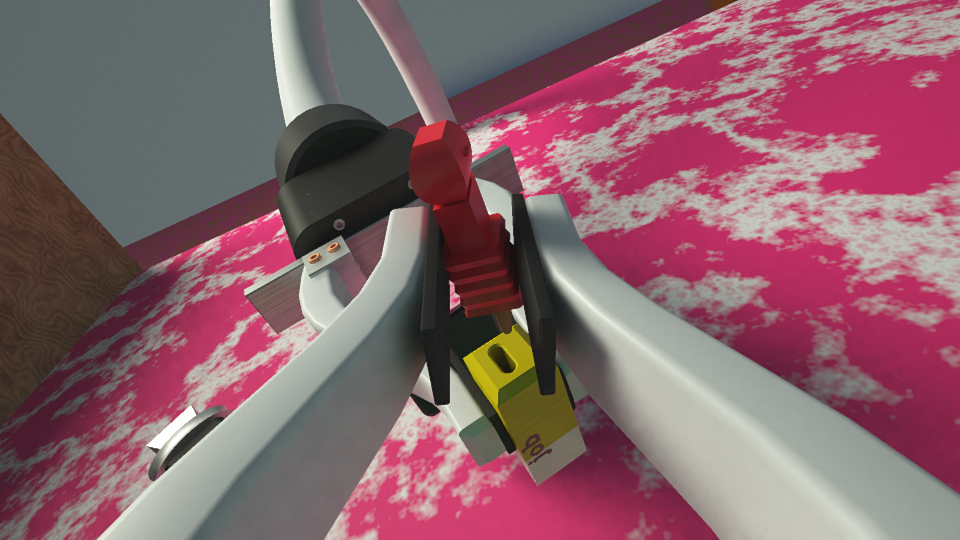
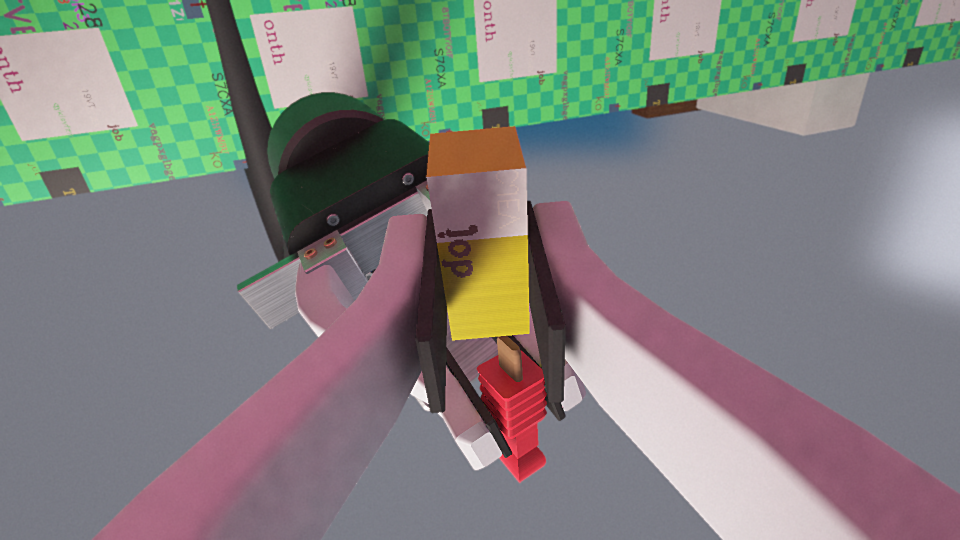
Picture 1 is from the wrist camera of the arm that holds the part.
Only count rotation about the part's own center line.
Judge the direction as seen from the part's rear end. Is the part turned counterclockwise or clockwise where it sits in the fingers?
Clockwise
